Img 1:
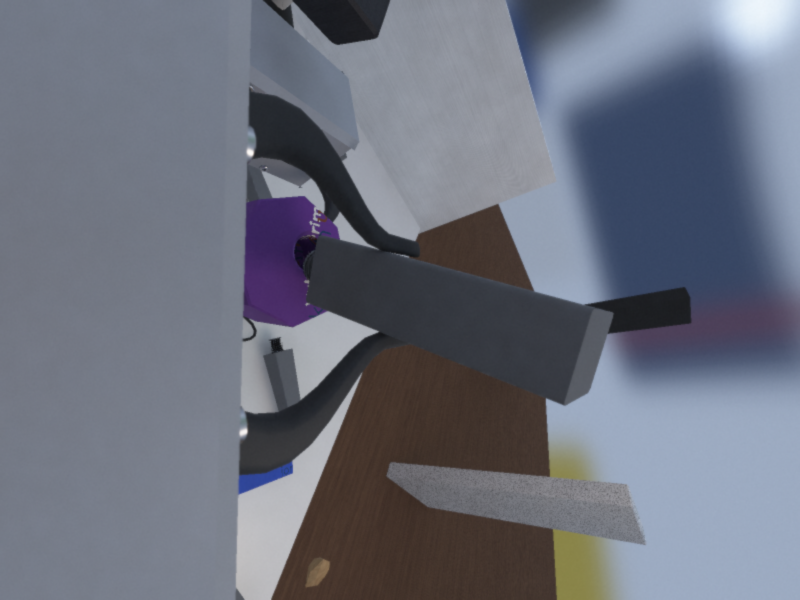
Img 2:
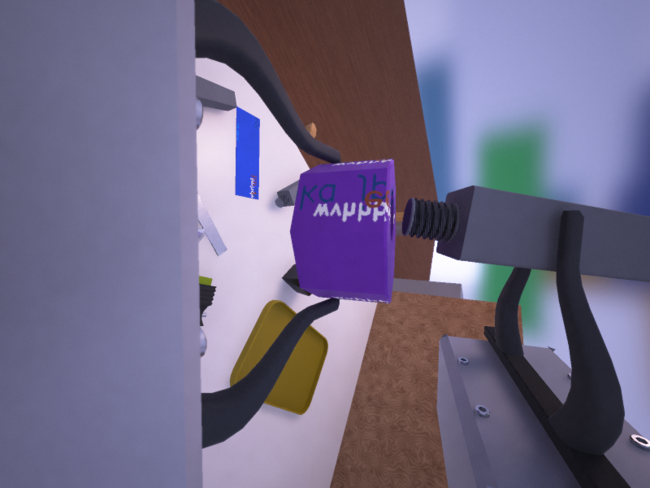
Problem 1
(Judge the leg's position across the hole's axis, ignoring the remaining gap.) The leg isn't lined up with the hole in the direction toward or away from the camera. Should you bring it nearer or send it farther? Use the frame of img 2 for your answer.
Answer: Nearer

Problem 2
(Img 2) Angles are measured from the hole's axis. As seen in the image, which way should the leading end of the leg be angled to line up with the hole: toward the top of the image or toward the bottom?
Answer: bottom

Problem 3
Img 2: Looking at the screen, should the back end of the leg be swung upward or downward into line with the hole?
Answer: upward

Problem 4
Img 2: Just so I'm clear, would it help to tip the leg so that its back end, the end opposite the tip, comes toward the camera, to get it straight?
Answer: Yes

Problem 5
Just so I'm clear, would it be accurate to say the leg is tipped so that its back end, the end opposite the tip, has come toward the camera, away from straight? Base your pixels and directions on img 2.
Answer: No
